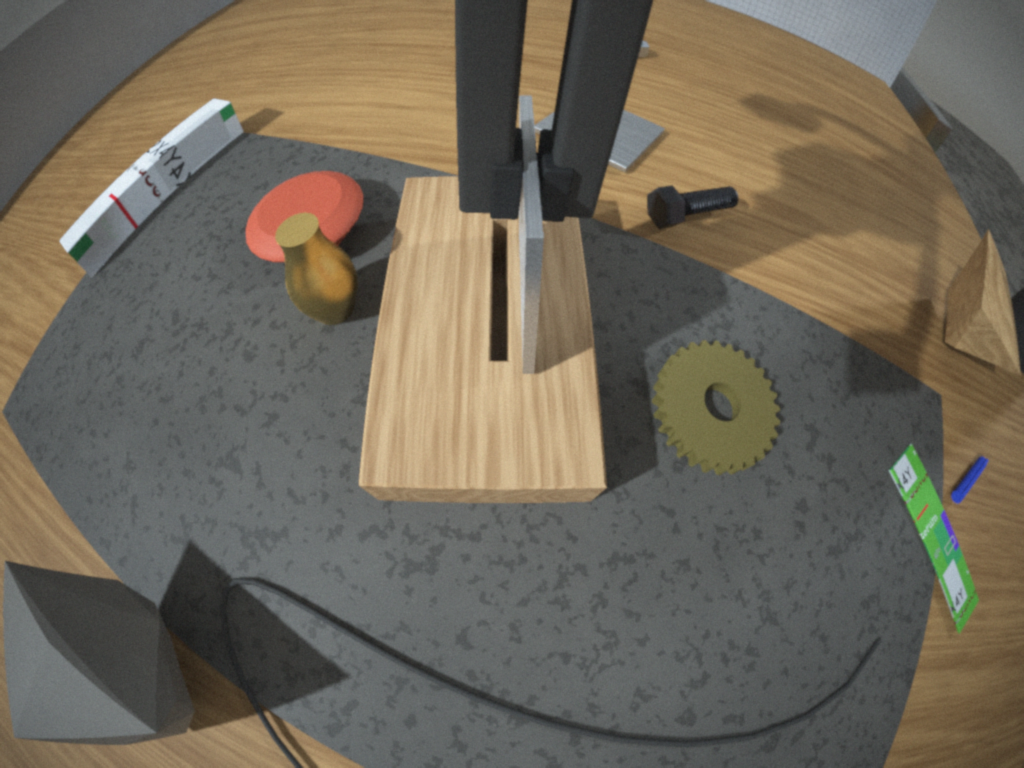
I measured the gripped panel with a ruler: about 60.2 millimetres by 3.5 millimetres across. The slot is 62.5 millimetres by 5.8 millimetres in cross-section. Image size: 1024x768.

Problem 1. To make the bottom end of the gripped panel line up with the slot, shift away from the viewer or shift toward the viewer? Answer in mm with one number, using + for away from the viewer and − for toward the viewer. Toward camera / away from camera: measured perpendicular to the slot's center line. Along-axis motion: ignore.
+6.3
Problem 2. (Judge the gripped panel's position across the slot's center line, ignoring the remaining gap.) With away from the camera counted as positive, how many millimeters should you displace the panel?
6.3 mm
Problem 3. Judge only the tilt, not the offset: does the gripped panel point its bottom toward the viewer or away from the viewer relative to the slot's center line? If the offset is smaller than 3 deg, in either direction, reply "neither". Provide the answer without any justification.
neither
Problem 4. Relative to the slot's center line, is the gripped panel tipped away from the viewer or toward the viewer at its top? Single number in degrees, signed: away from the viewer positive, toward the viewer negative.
+1
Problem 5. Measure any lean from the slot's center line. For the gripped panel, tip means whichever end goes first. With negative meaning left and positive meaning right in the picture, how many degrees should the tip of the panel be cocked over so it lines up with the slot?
-3°
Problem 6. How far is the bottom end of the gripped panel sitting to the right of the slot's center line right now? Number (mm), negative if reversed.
+9.2
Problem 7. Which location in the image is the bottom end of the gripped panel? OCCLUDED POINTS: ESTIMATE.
(525, 295)
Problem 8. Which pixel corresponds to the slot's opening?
(499, 281)
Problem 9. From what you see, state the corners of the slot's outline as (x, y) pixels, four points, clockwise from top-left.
(493, 218), (507, 218), (508, 360), (490, 360)
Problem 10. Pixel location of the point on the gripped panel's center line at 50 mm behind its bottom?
(528, 179)
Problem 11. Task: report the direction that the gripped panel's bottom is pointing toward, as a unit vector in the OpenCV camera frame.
[0.01, 0.44, 0.90]
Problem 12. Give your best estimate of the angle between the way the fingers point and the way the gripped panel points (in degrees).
5 deg
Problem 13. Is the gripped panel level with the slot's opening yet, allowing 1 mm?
Yes
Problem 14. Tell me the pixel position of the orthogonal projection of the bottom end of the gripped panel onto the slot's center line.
(499, 279)
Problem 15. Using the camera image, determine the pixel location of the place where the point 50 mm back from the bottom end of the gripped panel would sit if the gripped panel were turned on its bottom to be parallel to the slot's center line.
(537, 182)
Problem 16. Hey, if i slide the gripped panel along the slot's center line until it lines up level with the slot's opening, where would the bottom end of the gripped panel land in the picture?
(525, 297)
